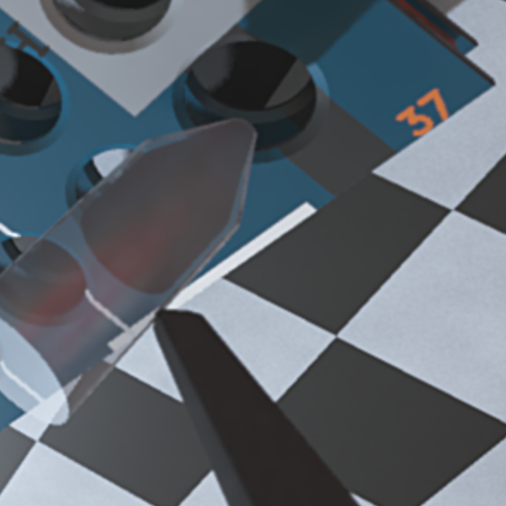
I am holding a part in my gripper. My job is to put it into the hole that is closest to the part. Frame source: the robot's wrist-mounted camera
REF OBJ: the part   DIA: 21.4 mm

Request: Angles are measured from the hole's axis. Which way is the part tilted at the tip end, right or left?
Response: Right
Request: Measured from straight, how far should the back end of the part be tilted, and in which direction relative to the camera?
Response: 12°, toward the camera
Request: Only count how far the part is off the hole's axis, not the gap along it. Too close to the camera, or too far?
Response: Too far.
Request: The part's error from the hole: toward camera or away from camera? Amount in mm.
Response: Away from camera, 4.2 mm.
